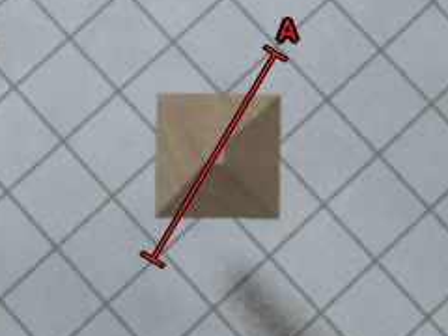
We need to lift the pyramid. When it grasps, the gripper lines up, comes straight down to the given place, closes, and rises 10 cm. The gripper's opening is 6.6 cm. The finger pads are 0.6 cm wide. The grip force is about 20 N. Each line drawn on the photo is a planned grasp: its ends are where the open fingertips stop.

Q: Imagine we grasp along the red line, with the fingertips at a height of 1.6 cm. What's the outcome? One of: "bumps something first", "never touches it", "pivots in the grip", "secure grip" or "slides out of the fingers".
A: slides out of the fingers
